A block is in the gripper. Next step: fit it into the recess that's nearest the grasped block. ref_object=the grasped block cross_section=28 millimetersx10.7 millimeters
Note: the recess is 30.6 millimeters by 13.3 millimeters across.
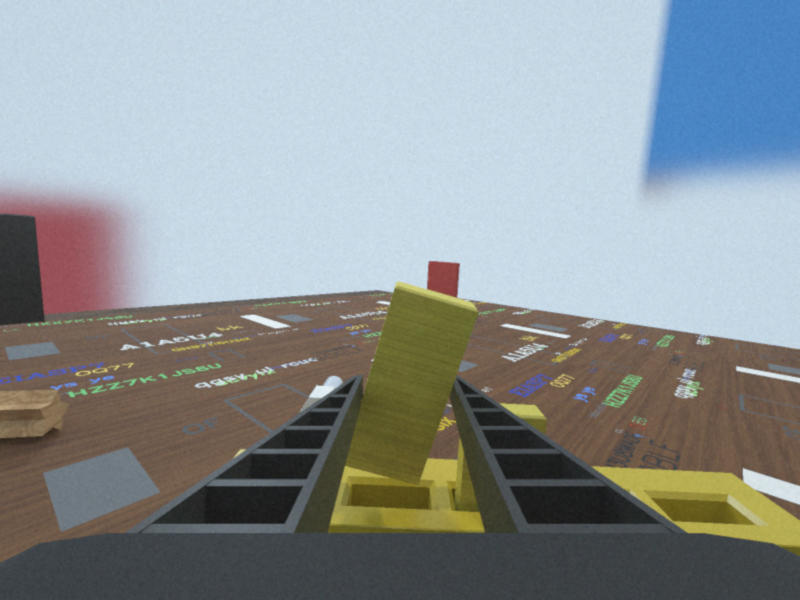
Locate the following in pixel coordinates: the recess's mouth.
[390, 492]

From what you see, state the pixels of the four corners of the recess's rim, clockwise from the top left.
[351, 479], [429, 482], [432, 506], [346, 502]

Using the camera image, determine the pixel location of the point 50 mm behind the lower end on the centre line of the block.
[420, 344]

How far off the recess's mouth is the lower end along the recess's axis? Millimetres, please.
9.8 mm

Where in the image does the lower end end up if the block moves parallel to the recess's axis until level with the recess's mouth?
[380, 491]

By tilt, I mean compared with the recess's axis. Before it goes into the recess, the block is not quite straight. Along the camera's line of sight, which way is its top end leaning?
Toward the camera

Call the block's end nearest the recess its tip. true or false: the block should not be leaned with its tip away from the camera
true

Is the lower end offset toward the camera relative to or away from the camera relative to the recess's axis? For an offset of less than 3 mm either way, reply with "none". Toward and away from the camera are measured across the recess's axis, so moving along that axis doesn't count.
none

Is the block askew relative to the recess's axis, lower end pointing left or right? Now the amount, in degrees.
left, 13 degrees

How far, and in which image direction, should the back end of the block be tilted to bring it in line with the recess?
13° to the left

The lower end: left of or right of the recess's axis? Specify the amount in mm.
left, 3.7 mm

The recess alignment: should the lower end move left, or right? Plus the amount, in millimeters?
right, 3.7 mm

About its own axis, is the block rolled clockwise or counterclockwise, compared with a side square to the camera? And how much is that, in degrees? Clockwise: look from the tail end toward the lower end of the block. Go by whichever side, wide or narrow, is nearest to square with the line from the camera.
counterclockwise, 7 degrees

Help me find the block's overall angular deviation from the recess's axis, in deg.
14 degrees
